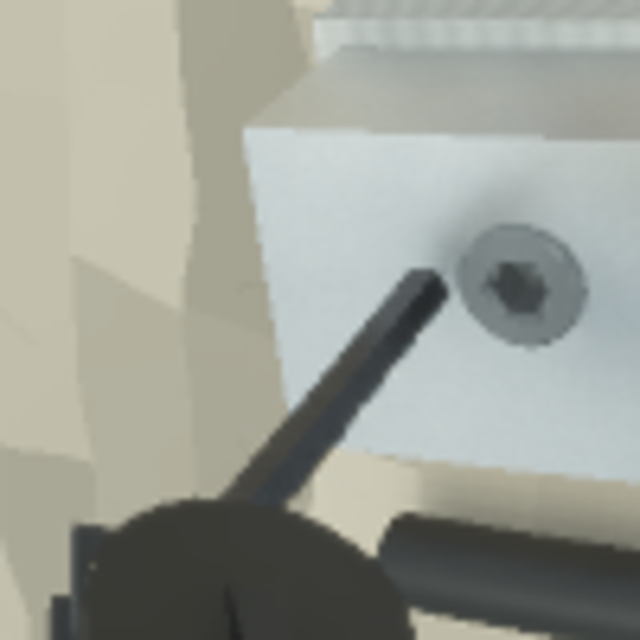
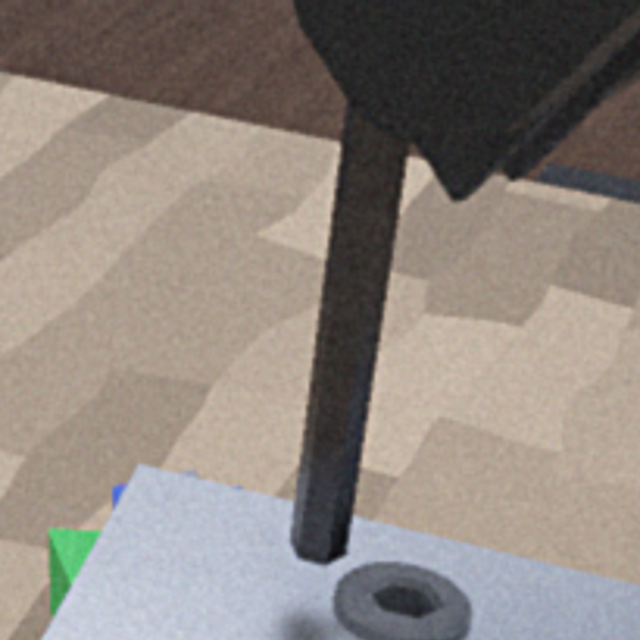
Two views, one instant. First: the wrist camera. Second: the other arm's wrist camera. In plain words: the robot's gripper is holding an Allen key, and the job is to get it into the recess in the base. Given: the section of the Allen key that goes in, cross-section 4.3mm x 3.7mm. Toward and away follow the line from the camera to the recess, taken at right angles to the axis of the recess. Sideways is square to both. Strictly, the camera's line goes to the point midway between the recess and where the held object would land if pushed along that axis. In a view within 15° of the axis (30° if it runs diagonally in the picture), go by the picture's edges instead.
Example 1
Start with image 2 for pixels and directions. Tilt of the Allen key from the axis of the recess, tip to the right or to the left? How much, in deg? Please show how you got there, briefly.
Tip at (317, 551)
20 mm back along its center line: (355, 285)
If it were straight, that would be at (361, 278)
The difference has a component of 5.0 px to the left
At about 15.41 px/mm, that's 5.0 / 15.41 = 0.3 mm
Its tail end leans asin(0.3 / 20) = 1° that way, so its tip points to the right
So: Right, 1 degree
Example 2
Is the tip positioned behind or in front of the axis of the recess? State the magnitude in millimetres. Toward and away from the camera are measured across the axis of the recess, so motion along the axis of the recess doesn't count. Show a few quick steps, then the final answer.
Image 2: tip at (317, 551), recess at (405, 596)
Image 1: tip at (426, 288), recess at (517, 291)
Let g be the gap along the axis, d the offset away from image 2's camera, and s the offset to the right in image 2
s ≈ -6.7 mm
In image 2 it looks 1.8 mm out along the axis: 0.86 g + 0.5 d + 0.01 s = 1.8
In image 1 it looks 4.0 mm out along the axis: 0.58 g - 0.59 d - 0.56 s = 4.0
Solving: g = 1.5 mm, d = 1.1 mm
So: Behind, 1.1 mm
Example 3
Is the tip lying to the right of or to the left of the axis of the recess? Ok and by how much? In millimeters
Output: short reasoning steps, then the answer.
Tip at (317, 551), recess at (405, 596)
Gap along the axis ≈ 1.5 mm
Pushed straight in, it lands at (314, 570)
Its miss has a component of 93.7 px to the left
Scale that way ≈ 13.89 px/mm
Offset = 93.7 / 13.89 = 6.7 mm
So: Left, 6.7 mm
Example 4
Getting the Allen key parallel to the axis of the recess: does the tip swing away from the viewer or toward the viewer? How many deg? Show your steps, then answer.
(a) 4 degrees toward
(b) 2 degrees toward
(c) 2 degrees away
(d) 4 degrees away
If it were straight, the Allen key would be seen about 61° from end-on
It's seen about 57° from end-on
Its tail end leans 61 - 57 = 4° toward the viewer, so its tip points away from the viewer
So: a
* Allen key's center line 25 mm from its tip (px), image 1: (276, 475)
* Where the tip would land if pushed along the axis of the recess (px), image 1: (434, 279)
